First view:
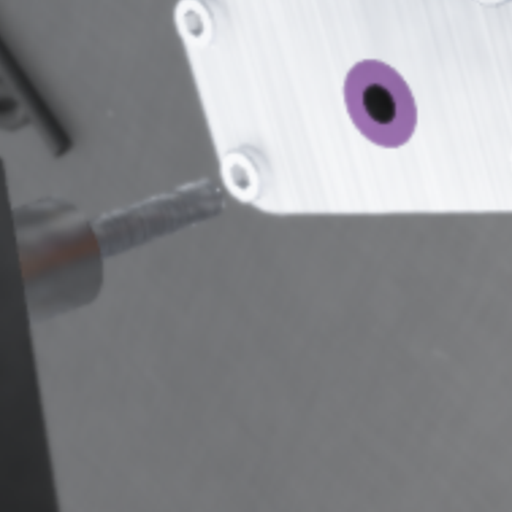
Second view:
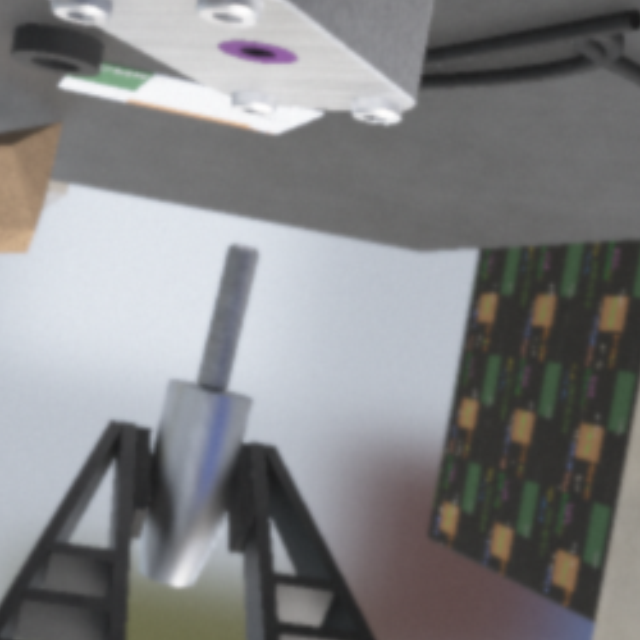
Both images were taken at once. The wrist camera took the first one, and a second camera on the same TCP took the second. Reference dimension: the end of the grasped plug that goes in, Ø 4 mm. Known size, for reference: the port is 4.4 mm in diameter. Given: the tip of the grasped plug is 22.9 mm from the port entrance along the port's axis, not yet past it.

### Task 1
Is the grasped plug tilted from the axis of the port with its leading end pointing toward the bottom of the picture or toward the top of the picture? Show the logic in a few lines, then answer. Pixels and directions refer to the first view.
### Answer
Leading end at (213, 196)
20 mm back along its center line: (49, 257)
If it were straight, that would be at (53, 272)
The difference has a component of 15.5 px toward the top of the picture
At about 10.92 px/mm, that's 15.5 / 10.92 = 1.4 mm
Its back end leans asin(1.4 / 20) = 4° that way, so its leading end points toward the bottom of the picture
Answer: Down

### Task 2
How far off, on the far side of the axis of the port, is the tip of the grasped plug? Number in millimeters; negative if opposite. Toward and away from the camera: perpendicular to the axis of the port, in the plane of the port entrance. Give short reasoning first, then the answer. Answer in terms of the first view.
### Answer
The first view: leading end at (213, 196), port at (379, 103)
The second view: leading end at (245, 245), port at (258, 52)
Let g be the gap along the axis, d the offset away from the first view's camera, and s the offset downward in the first view
s ≈ 1.3 mm
In the first view it looks 18.0 mm out along the axis: 0.73 g + 0.69 d = 18.0
In the second view it looks 22.4 mm out along the axis: 0.97 g + 0.17 d - 0.17 s = 22.4
Solving: g = 23.0 mm, d = 1.7 mm
Answer: 1.7
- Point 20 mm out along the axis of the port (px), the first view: (240, 168)
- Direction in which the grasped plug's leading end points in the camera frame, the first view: [0.83, -0.26, 0.50]
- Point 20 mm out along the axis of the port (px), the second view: (230, 217)
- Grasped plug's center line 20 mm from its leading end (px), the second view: (207, 405)
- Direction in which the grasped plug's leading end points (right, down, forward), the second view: [0.23, -0.97, -0.09]
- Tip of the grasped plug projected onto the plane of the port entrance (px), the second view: (277, 56)
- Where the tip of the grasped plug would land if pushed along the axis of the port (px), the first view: (373, 121)
